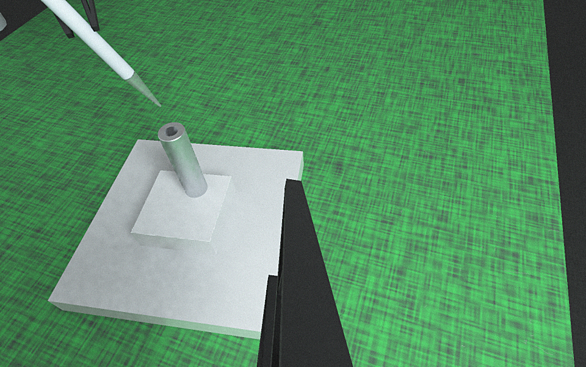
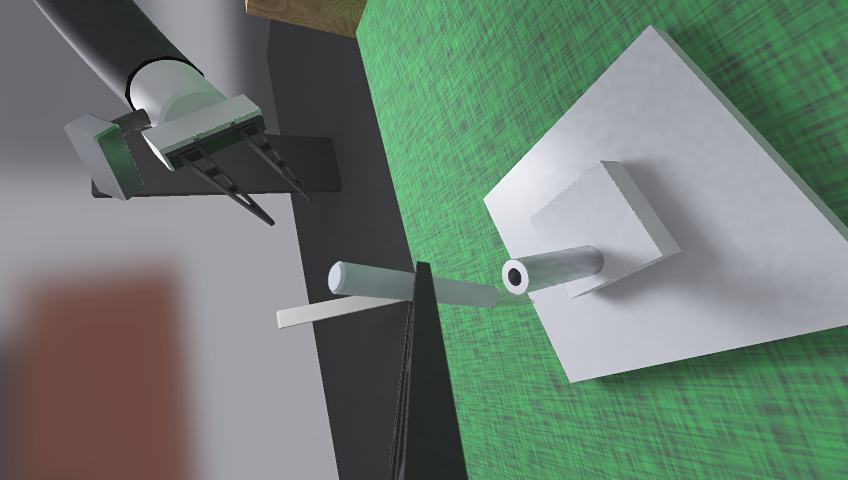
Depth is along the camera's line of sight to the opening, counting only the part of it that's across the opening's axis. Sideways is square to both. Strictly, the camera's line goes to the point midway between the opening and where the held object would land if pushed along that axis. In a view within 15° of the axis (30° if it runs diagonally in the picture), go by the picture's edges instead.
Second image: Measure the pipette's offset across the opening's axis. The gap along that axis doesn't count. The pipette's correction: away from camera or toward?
Away from the camera.
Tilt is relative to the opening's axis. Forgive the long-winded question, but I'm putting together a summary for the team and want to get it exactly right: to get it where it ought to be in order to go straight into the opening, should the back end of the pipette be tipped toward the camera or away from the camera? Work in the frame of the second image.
Away
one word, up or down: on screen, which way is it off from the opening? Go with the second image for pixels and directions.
down
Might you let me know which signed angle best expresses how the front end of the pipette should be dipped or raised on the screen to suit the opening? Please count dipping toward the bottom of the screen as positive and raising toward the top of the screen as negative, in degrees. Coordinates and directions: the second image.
-13°
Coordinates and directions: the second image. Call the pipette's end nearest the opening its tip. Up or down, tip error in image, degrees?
Down 13°
